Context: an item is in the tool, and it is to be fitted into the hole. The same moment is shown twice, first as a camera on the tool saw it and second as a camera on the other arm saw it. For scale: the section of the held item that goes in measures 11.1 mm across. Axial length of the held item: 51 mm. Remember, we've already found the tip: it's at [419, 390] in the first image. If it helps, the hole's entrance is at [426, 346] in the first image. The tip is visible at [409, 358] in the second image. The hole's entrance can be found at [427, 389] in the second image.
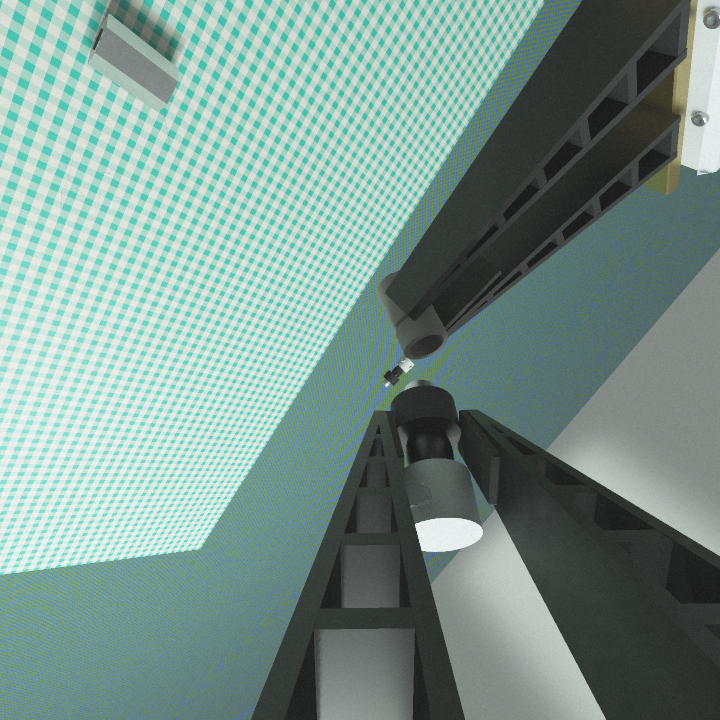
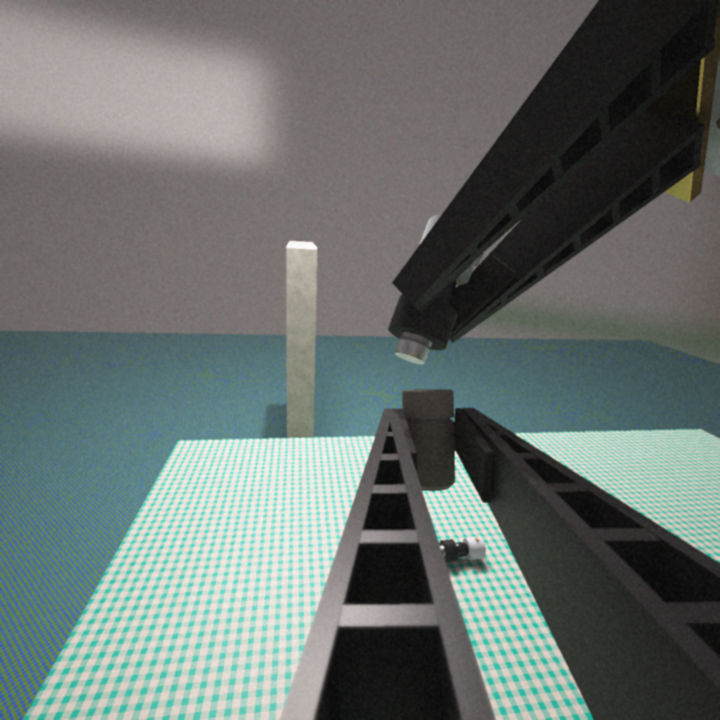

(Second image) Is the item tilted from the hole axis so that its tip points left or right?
left
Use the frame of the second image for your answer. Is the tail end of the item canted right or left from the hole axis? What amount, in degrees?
right, 20°
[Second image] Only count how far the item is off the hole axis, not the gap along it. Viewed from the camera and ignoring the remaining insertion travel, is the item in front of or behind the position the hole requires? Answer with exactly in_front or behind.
behind
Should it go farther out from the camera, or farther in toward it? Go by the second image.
Farther in toward the camera, 9 mm.
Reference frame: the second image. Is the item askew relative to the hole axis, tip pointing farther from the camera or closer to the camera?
closer
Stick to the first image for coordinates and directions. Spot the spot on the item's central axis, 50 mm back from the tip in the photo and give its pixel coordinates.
[441, 533]
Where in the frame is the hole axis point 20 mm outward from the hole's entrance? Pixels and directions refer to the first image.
[450, 395]
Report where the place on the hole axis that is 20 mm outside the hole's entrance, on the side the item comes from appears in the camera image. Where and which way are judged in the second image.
[426, 328]
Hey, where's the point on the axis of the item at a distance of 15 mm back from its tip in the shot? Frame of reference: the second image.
[423, 319]
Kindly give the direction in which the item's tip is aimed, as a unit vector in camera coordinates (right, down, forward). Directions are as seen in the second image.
[-0.35, 0.92, -0.15]
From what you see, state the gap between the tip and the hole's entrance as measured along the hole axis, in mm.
11 mm
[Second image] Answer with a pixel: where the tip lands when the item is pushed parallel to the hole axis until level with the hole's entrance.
[409, 389]
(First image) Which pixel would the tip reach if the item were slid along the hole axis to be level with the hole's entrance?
[408, 364]
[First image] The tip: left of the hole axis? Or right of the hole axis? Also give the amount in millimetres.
left, 9 mm
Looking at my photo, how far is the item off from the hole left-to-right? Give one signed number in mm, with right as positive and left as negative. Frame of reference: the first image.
-9 mm
